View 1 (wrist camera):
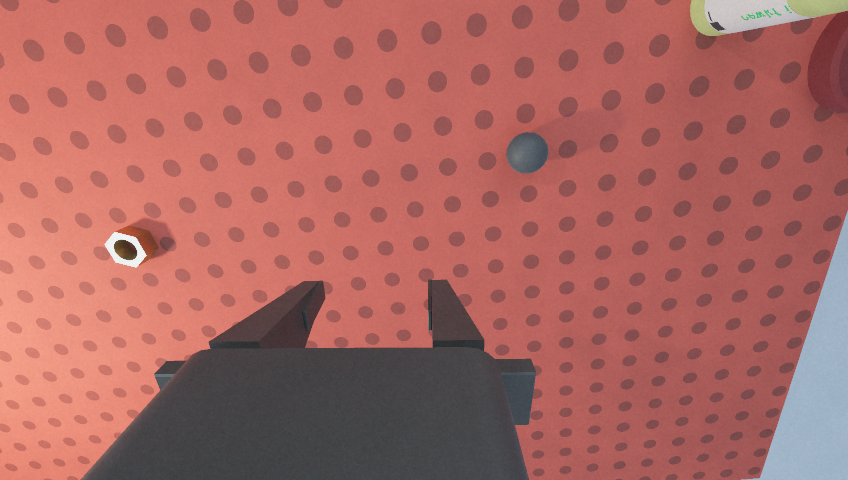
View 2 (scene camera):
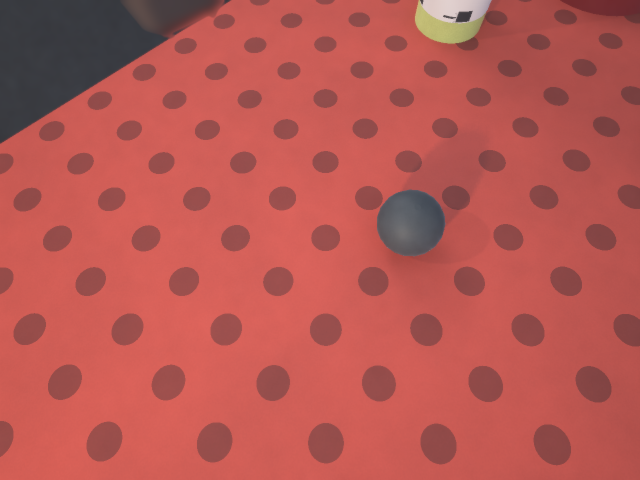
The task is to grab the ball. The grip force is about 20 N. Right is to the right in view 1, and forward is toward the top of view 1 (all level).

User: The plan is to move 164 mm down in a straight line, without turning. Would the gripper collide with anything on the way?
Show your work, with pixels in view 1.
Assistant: Path of the gripper's tip: (376, 288) to (401, 189)
Height above the table: 180 mm to 16 mm
Nothing is in the way.
Answer: No
